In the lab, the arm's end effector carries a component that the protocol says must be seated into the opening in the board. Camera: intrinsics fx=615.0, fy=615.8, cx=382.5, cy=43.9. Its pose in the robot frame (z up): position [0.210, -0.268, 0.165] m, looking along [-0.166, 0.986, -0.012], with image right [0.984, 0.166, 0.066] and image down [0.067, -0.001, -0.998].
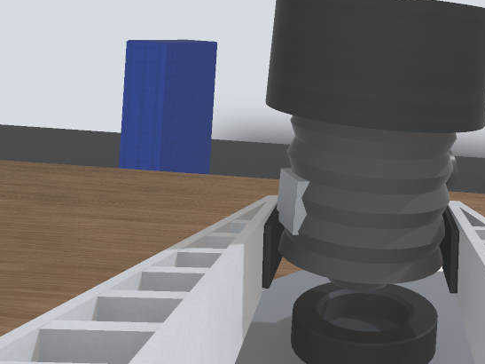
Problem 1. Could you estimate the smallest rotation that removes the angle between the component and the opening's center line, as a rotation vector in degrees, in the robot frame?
[0, -2, 0]

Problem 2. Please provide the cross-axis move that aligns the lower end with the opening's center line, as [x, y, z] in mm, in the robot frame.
[1.6, 6.1, 0.0]

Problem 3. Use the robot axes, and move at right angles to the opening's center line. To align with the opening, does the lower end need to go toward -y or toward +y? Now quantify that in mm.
+y, 6.1 mm

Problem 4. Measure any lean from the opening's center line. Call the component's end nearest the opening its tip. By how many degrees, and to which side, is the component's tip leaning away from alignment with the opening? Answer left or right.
2 degrees, left

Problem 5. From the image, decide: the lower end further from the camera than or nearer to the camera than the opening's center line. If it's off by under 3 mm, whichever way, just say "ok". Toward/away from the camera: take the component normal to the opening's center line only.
Nearer

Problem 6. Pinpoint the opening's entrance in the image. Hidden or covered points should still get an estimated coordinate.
(365, 308)

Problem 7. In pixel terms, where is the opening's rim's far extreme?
(366, 289)

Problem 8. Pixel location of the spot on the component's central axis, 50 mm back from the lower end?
(379, 78)

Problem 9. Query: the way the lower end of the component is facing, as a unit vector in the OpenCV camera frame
[-0.11, 0.99, 0.02]

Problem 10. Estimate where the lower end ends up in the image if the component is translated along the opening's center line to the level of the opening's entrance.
(354, 317)
